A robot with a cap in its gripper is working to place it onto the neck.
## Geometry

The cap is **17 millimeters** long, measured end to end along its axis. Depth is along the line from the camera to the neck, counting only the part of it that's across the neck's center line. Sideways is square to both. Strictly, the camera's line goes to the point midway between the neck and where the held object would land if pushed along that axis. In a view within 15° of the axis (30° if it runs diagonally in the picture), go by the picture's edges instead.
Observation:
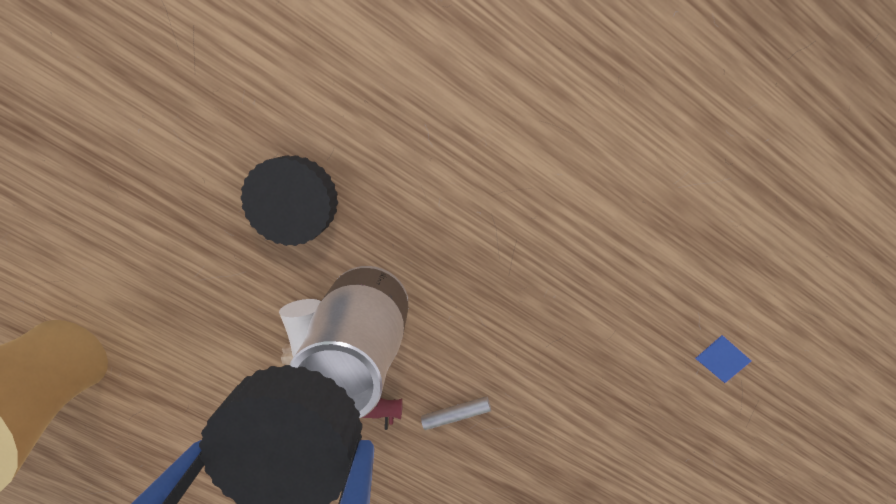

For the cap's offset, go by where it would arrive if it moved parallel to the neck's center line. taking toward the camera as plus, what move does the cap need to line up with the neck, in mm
-4.2 mm

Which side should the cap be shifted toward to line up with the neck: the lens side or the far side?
the far side

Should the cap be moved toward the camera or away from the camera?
away from the camera

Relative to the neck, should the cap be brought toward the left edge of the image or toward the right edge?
It should be brought toward the right edge.

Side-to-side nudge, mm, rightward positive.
7.5 mm

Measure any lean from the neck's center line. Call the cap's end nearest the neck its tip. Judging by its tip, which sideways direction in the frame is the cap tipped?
Right

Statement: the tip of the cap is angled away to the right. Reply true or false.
true

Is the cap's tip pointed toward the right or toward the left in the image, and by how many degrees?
Toward the right, 2°
